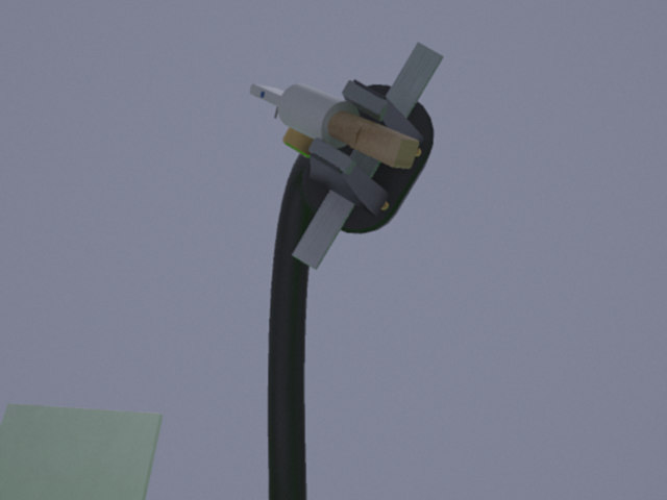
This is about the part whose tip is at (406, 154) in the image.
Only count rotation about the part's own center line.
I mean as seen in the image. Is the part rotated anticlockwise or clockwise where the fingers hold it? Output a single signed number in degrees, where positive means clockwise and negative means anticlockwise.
-19

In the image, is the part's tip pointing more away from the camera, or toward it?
toward

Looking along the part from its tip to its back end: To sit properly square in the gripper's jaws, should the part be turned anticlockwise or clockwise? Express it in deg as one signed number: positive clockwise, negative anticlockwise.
19

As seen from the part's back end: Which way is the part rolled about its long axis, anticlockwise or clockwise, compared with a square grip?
clockwise

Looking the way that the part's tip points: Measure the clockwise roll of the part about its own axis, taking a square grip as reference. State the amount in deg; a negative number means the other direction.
19
